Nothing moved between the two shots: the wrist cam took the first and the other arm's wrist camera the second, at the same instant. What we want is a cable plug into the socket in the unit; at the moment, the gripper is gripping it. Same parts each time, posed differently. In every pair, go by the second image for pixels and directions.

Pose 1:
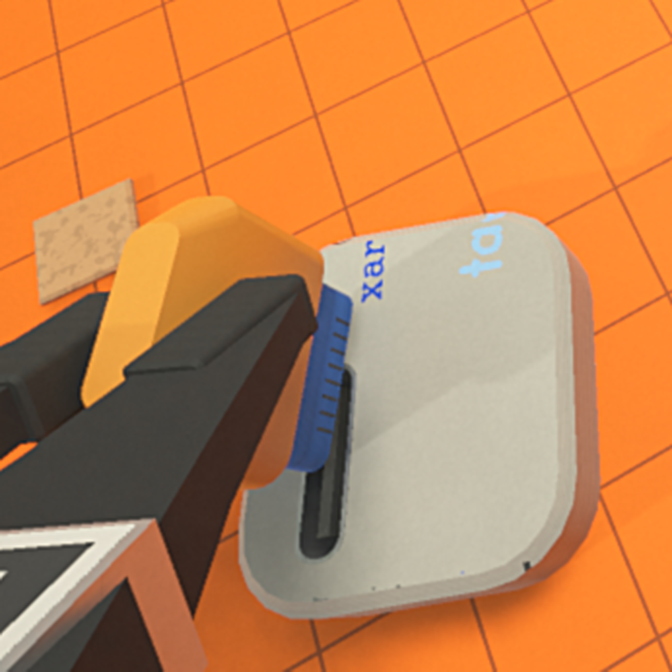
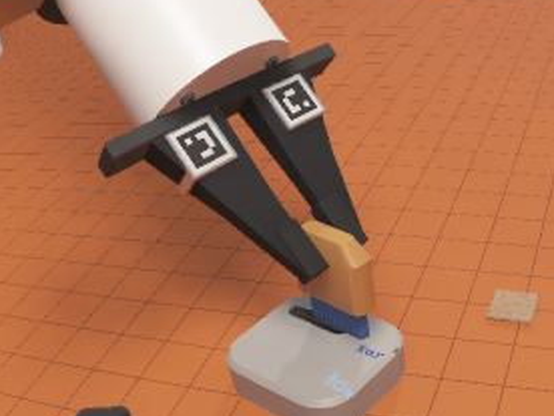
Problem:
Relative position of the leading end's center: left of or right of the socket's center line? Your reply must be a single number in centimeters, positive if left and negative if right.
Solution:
-0.8
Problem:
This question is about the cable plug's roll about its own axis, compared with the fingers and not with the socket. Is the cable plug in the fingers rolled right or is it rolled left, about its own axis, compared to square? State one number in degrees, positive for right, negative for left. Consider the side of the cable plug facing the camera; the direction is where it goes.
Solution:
0
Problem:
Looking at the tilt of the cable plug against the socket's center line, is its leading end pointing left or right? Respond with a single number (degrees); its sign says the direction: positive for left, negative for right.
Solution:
0
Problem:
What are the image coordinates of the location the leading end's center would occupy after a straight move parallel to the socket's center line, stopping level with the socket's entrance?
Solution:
x=341, y=328
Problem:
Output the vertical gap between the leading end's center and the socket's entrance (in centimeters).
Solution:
0.2 cm

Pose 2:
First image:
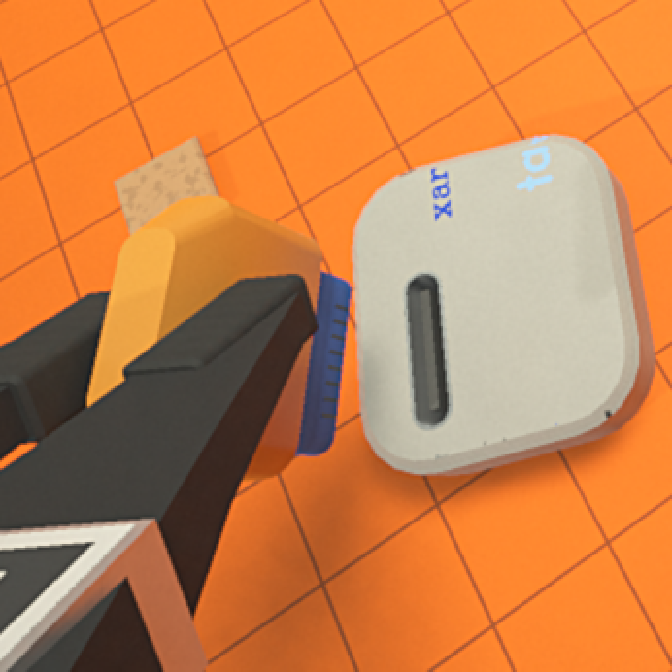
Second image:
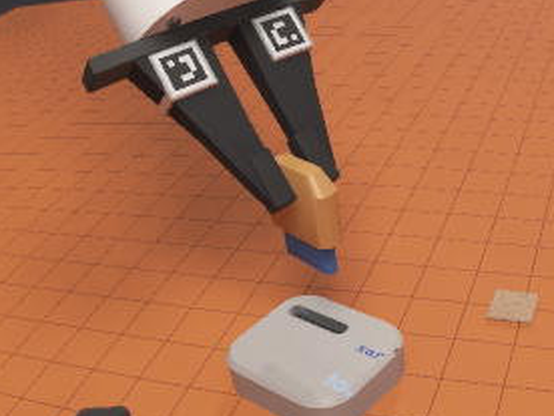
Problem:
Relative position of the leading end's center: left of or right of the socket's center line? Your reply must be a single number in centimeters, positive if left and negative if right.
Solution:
-0.2
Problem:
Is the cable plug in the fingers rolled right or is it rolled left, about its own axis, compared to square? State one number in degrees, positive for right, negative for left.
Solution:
0
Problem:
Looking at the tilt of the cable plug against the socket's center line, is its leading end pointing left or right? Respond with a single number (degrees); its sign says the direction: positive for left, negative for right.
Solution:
0
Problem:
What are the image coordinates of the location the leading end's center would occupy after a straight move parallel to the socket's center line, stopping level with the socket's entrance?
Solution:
x=320, y=307
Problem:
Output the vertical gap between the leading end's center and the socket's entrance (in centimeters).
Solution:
2.0 cm

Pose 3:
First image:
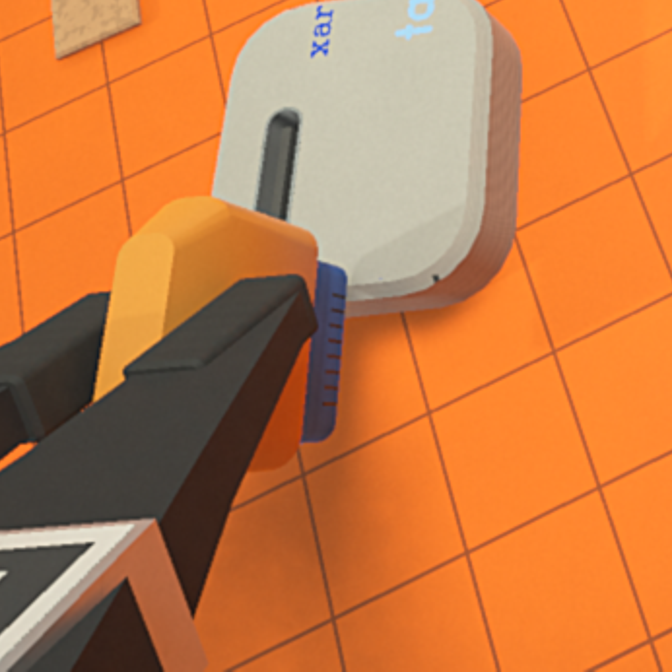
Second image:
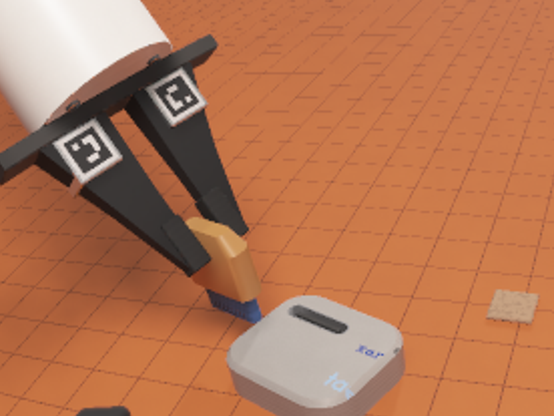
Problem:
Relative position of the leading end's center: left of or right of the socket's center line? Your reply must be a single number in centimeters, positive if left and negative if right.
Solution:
2.7
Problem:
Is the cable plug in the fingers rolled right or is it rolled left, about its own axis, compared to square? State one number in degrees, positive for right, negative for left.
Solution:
0
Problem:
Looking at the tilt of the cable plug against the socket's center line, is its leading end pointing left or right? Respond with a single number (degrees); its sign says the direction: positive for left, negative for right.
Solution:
-6
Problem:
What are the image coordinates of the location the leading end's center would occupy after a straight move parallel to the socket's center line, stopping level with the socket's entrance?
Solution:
x=237, y=314
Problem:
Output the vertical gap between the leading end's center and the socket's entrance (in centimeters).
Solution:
0.2 cm

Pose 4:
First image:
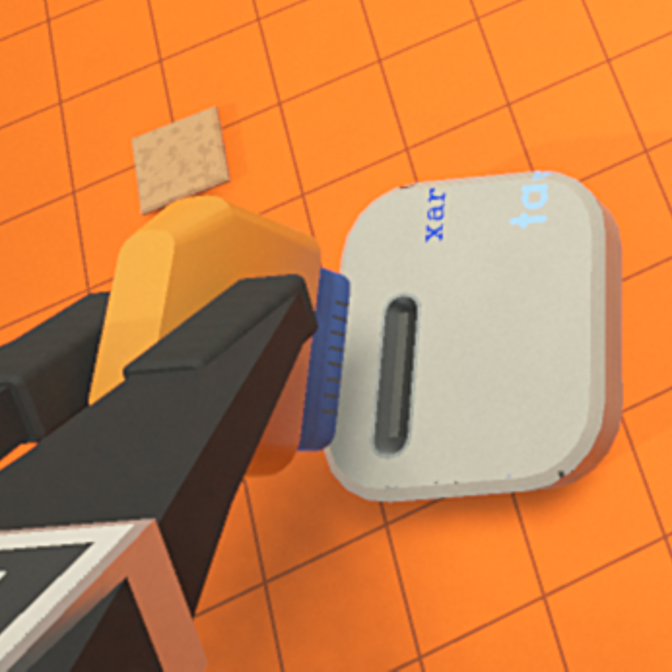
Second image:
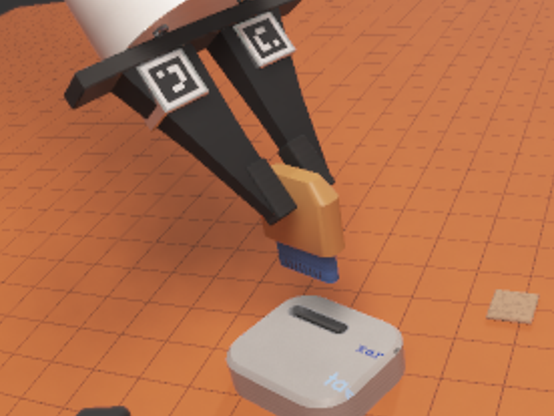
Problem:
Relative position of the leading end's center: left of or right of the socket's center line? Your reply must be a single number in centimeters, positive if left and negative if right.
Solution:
0.0
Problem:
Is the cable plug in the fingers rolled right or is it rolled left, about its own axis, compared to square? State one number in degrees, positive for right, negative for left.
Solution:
0
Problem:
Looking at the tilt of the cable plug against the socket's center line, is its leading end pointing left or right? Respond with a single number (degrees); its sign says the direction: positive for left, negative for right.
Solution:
0
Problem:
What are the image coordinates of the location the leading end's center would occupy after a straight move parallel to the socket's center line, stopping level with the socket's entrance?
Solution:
x=317, y=319
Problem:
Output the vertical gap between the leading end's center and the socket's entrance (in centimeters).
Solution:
2.0 cm

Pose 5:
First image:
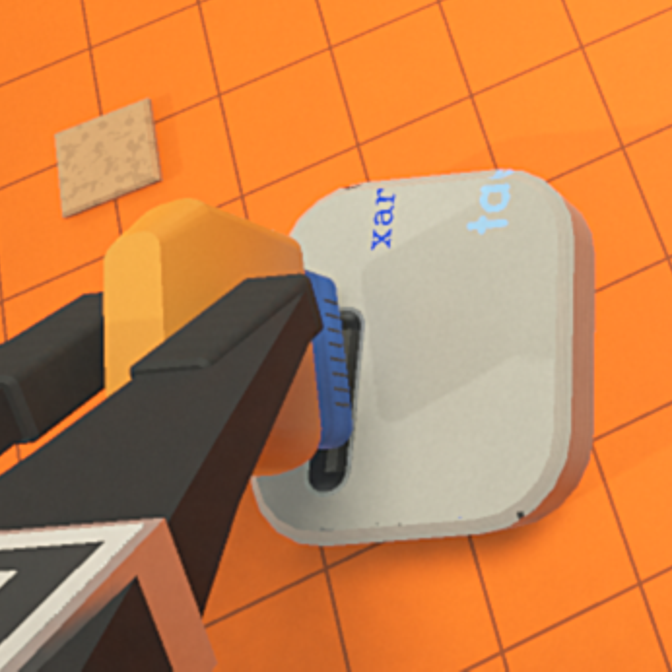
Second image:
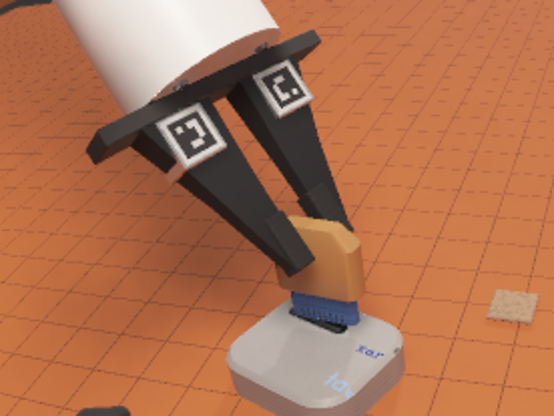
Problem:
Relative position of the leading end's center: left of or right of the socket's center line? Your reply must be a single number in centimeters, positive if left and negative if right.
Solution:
-0.3
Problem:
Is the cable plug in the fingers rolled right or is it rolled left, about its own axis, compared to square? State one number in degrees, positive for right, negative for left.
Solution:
13
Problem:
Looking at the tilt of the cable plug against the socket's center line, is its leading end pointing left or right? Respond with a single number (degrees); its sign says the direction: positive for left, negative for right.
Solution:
0
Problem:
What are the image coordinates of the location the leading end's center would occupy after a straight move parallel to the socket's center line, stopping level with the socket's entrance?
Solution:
x=328, y=324
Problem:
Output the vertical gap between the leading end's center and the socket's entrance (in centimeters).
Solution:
0.4 cm

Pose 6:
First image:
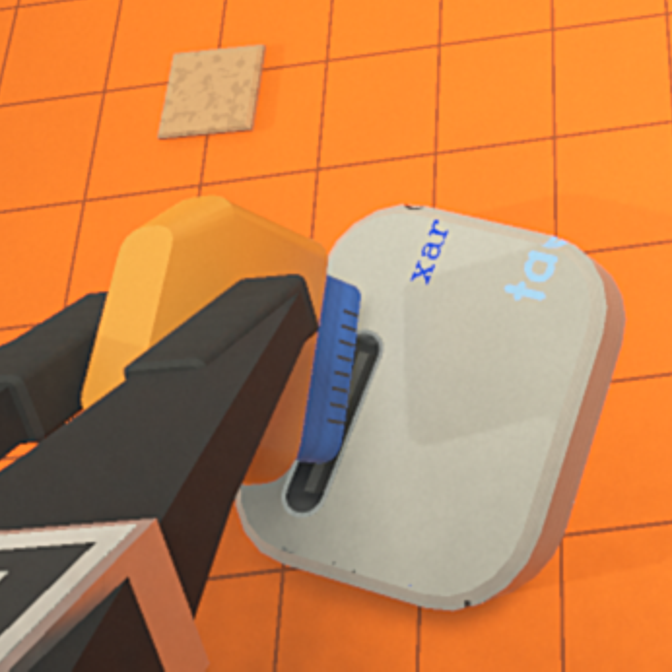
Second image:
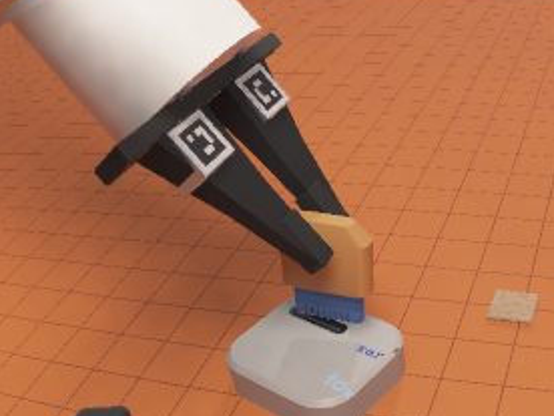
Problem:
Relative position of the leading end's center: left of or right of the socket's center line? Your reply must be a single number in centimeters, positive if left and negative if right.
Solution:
-0.4
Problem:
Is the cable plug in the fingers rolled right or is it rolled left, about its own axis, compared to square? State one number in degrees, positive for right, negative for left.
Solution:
0
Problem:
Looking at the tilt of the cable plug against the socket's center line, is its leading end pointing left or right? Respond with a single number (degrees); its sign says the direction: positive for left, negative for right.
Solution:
5
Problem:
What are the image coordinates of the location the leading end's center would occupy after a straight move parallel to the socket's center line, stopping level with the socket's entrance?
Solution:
x=331, y=326
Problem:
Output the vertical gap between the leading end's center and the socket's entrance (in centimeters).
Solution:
0.5 cm
